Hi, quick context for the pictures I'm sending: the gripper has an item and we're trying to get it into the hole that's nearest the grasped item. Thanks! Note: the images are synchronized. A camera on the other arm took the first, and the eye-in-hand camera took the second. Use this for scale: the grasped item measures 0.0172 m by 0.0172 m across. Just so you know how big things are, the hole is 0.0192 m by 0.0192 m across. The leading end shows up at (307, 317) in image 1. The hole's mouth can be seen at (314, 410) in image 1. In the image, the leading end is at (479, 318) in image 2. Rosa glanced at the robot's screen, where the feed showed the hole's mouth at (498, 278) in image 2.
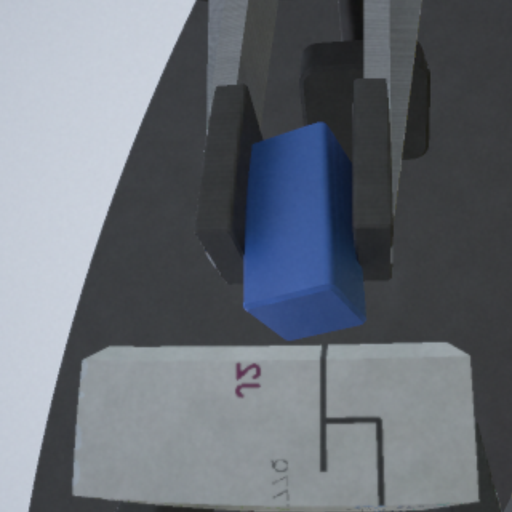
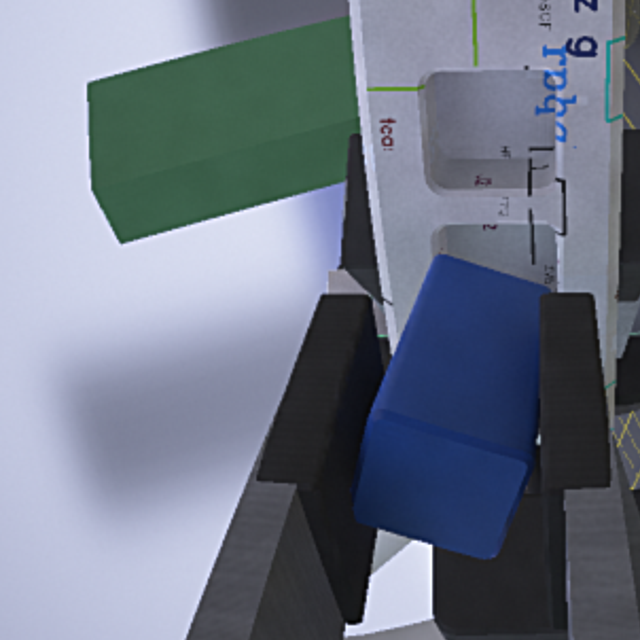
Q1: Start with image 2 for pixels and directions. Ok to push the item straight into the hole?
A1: No. Swing the item's rear end 5° right and 6° to the far side, pivoting on its leading end. Twist it 18° counterclockwise, as seen from its rear end. Move the item 2 mm right and 4 mm to the far side. Then slide it straight in.
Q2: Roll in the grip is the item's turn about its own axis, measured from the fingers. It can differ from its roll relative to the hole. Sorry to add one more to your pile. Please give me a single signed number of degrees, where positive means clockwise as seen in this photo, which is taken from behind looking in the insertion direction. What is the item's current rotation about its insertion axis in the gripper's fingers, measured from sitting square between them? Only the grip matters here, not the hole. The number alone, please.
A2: 19
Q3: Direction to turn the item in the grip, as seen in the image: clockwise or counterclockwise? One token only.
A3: counterclockwise
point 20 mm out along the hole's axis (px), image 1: (314, 293)
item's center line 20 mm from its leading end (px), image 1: (303, 222)
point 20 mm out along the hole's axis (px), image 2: (493, 356)
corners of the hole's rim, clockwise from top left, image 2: (434, 227), (557, 226), (559, 324), (444, 325)
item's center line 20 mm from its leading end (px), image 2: (458, 402)
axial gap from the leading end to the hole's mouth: 17 mm
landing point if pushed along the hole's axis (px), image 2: (485, 253)
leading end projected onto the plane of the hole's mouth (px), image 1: (306, 415)
